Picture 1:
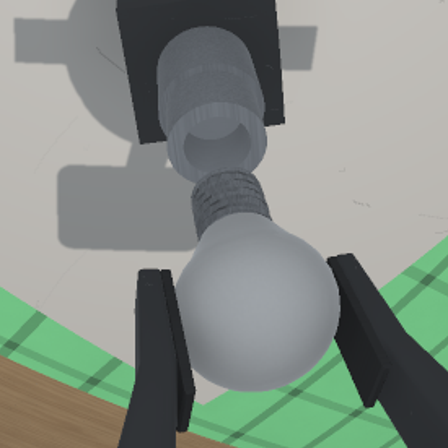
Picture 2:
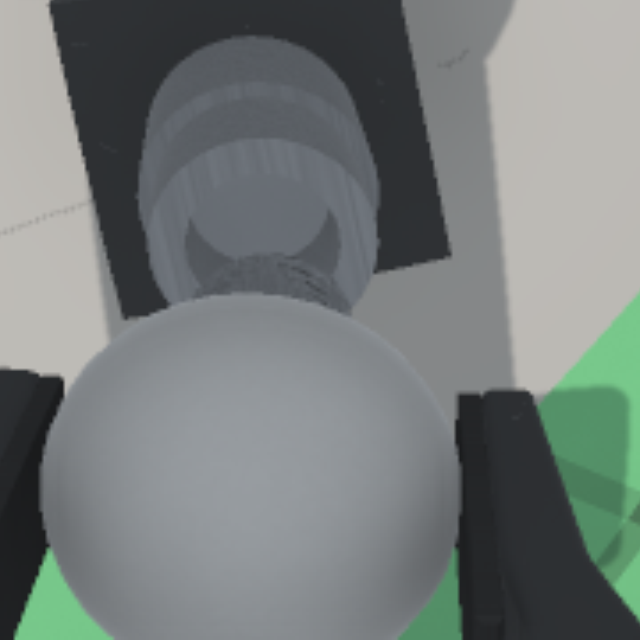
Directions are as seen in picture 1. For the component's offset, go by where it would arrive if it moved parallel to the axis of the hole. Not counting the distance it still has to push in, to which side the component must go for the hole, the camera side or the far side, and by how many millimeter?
To the far side, 0.8 mm.
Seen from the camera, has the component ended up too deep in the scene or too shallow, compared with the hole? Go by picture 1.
Too shallow
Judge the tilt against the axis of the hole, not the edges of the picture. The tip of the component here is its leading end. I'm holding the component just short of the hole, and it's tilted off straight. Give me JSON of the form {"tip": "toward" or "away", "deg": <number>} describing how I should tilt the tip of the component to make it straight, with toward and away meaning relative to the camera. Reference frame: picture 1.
{"tip": "away", "deg": 3}
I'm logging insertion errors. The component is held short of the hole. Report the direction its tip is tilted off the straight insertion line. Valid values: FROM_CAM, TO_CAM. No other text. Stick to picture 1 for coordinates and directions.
TO_CAM
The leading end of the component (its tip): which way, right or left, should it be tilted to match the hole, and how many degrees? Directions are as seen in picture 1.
Right, 4°
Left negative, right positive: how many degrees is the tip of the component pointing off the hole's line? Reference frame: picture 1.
-4°
